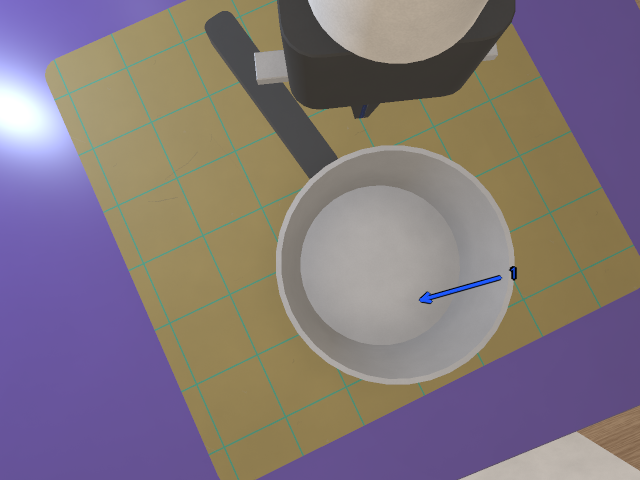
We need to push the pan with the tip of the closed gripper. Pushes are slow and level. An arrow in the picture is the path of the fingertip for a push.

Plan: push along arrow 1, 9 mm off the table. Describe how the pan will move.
It slides, and turns clockwise by about 20° (seen from above).

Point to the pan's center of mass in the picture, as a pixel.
(378, 254)
